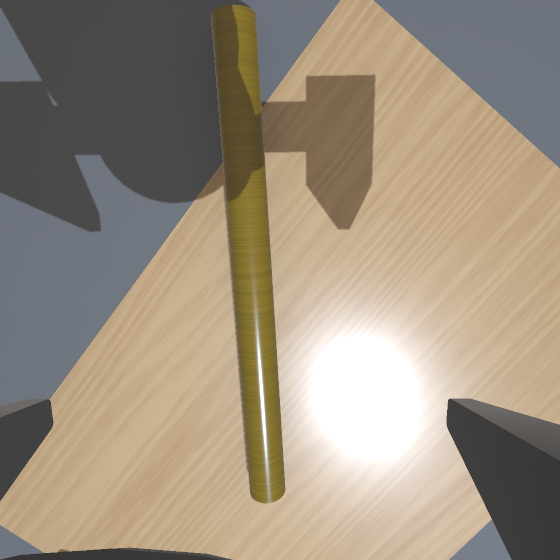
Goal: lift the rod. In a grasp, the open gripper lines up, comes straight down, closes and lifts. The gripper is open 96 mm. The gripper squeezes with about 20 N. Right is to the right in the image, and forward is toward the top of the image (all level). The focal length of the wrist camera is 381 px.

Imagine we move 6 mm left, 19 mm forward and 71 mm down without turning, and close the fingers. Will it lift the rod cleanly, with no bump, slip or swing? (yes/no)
yes
